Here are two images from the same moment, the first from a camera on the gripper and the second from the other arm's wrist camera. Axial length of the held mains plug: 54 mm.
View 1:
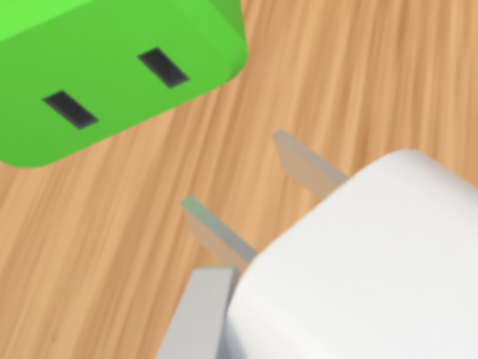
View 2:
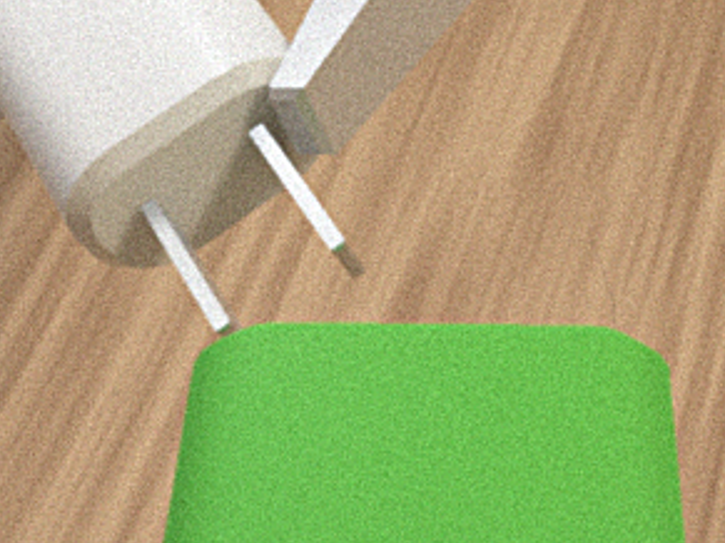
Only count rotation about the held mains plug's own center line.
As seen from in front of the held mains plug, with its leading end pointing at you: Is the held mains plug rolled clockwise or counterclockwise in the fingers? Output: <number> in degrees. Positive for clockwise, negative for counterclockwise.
9.2
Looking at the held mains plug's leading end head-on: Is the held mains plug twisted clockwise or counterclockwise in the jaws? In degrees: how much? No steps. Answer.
Clockwise, 9.2°
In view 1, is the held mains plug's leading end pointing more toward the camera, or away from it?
Away
